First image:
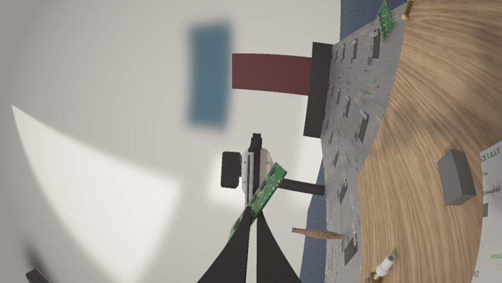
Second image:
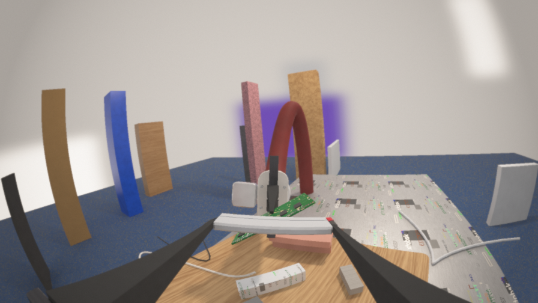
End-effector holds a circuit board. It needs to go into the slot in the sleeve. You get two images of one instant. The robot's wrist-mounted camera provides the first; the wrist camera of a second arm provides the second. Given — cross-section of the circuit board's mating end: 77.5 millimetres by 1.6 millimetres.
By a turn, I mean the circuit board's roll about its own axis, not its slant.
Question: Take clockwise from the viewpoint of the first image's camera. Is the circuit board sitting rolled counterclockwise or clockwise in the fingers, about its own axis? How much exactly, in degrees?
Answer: 30° clockwise
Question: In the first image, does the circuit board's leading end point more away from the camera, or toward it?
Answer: Away
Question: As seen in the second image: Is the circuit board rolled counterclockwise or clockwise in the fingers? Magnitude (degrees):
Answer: 30° counterclockwise
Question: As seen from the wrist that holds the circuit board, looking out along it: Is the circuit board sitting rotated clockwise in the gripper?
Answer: Yes
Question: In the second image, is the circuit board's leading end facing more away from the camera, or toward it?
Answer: Toward
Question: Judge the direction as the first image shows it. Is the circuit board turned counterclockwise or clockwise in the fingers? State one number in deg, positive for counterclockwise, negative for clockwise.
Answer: -30
